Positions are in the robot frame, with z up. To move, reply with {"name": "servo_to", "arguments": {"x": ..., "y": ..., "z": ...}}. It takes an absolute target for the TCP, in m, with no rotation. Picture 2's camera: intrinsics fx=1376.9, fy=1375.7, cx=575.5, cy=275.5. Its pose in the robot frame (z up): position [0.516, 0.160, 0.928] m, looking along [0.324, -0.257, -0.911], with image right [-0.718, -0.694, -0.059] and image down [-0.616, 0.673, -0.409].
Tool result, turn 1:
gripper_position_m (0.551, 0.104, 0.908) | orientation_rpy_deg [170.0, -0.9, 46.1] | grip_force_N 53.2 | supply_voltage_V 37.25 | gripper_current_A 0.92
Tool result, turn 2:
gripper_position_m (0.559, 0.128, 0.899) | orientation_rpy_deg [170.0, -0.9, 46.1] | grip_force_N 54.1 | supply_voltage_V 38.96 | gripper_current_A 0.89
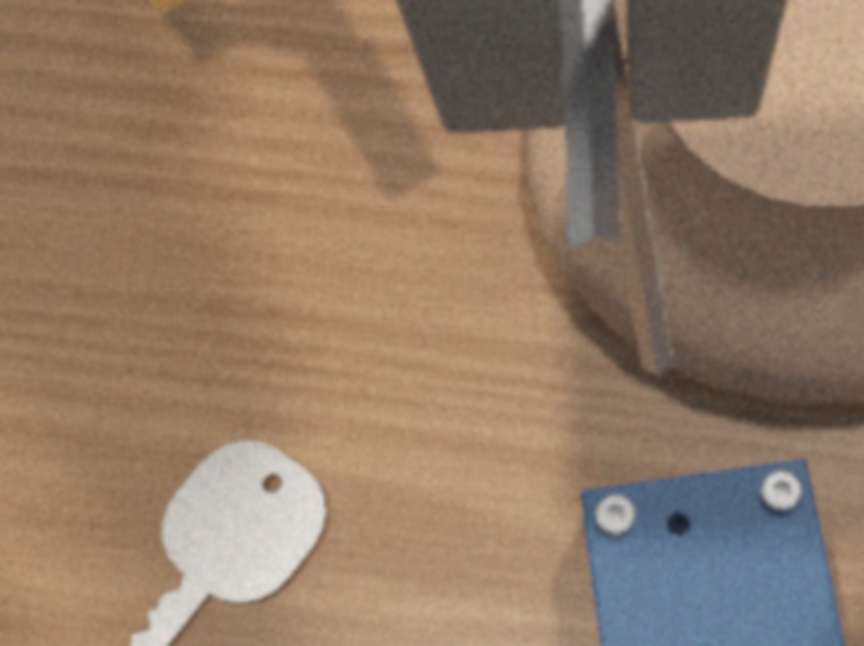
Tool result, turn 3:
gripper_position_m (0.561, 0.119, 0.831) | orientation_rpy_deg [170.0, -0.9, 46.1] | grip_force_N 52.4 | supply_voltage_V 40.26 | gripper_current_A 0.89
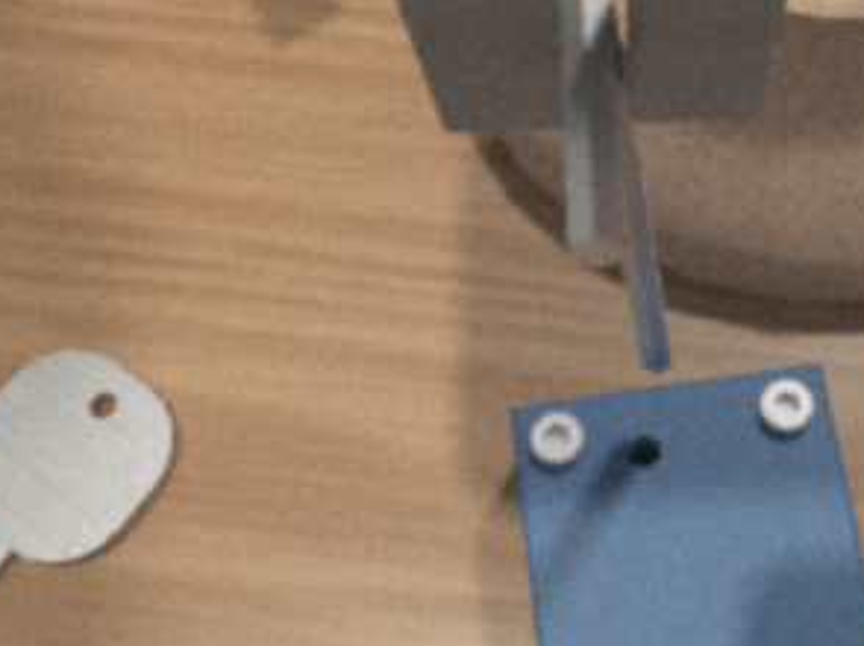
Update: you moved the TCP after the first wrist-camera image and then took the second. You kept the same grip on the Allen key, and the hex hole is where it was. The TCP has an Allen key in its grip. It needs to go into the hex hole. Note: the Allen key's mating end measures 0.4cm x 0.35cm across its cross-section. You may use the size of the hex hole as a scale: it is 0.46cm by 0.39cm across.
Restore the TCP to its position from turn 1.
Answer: {"name": "servo_to", "arguments": {"x": 0.551, "y": 0.104, "z": 0.908}}
